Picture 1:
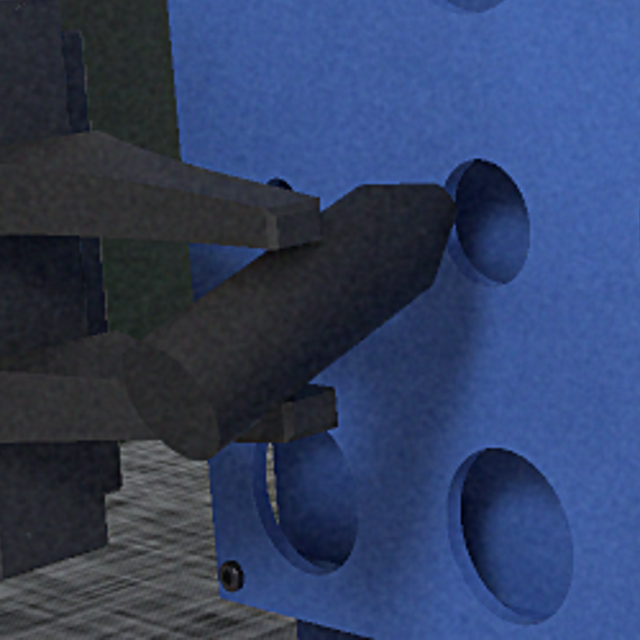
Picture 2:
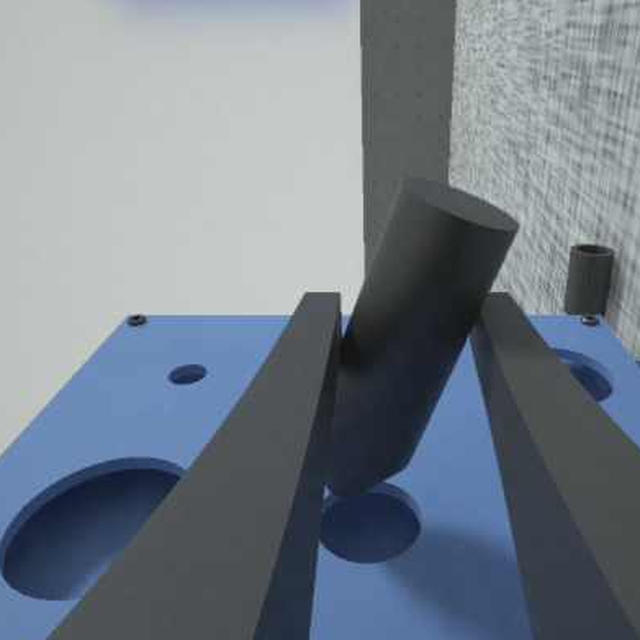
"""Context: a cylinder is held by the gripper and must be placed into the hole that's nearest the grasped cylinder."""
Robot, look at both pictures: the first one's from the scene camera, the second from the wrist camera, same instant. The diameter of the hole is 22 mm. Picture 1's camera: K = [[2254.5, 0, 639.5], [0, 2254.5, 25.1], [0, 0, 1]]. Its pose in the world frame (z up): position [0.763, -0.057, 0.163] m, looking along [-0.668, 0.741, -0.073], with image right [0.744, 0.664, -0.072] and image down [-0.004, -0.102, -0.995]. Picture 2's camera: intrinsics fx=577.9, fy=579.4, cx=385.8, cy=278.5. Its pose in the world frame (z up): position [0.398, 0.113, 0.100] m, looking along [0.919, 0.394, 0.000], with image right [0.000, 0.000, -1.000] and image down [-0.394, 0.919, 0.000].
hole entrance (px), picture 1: (484,223)
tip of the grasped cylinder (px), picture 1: (439,202)
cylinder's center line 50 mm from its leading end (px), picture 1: (222,363)
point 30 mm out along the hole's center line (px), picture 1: (349,254)
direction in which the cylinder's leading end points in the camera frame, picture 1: [0.59, -0.43, 0.68]
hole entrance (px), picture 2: (368,518)
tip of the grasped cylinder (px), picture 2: (342,484)
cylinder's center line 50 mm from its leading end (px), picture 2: (435,261)
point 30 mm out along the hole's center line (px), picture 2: (366,395)
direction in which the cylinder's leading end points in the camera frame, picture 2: [-0.34, 0.87, 0.36]
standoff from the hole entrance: 9 mm
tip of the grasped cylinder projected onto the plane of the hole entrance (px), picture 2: (343,520)
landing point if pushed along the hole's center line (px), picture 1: (479,193)
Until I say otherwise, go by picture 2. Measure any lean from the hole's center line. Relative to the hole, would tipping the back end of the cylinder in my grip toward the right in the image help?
No
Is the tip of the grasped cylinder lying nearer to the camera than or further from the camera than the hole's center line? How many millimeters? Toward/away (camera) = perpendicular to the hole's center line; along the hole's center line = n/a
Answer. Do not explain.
0 mm
